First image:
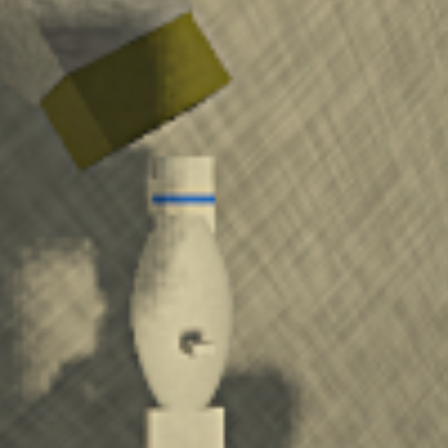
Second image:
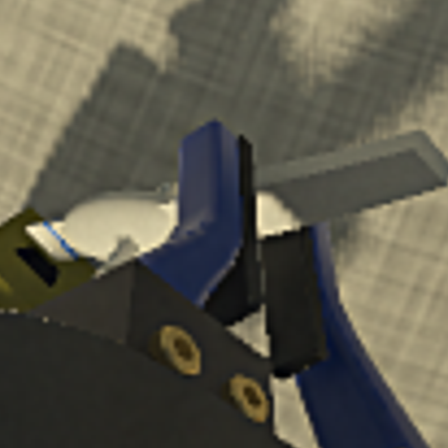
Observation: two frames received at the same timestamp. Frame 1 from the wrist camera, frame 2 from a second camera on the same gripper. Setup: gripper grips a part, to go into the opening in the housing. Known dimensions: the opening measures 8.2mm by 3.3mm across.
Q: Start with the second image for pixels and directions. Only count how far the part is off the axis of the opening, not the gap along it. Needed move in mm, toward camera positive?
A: 2.1 mm
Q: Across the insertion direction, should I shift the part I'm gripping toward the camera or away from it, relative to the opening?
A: I should shift it toward the camera.
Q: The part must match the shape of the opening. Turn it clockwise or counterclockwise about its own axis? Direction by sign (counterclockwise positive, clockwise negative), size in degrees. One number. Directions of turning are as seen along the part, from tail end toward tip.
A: -13
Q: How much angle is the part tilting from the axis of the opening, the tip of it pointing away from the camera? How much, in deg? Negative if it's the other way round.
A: 7
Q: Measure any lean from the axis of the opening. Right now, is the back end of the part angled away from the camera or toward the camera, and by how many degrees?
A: Toward the camera, 7 degrees
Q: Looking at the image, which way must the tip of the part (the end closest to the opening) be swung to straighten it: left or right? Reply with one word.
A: right
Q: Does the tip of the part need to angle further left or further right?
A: Further right
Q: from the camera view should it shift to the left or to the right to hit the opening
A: to the right
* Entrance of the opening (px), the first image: [155, 127]
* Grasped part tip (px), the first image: [182, 157]
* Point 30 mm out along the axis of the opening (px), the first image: [287, 337]
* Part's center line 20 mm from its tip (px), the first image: [183, 321]
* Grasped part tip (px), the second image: [44, 238]
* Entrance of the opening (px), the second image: [39, 264]
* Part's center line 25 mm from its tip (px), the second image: [157, 222]
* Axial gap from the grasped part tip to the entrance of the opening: 4.6 mm
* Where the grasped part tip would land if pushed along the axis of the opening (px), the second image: [39, 251]
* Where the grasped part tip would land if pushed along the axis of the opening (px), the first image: [162, 124]
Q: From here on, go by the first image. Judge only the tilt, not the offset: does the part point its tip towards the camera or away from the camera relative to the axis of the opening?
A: Away
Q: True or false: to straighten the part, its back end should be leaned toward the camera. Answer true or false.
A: false
